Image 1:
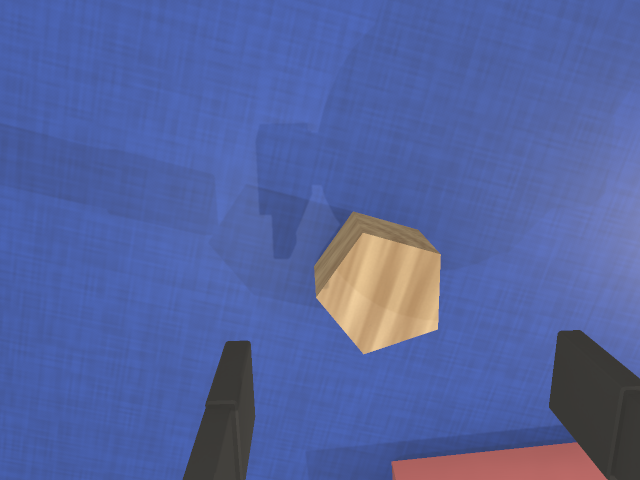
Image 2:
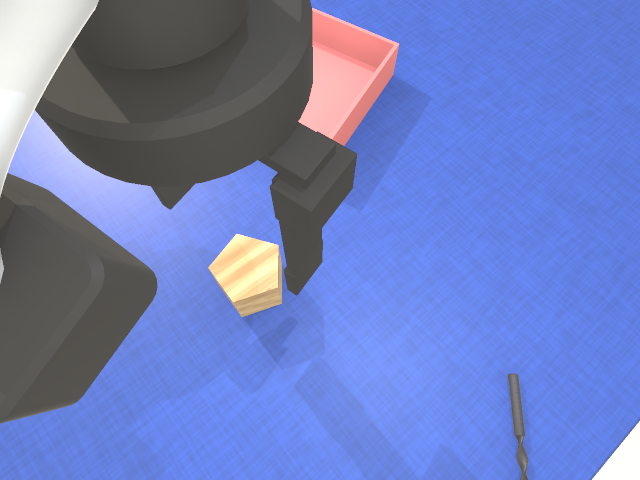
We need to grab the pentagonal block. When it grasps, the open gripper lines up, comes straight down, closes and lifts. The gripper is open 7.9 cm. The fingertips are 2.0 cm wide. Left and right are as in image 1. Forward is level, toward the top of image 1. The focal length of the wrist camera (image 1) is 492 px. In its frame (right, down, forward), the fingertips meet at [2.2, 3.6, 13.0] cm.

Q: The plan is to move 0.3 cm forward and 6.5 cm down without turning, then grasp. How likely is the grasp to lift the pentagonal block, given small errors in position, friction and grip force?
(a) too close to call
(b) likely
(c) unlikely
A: b
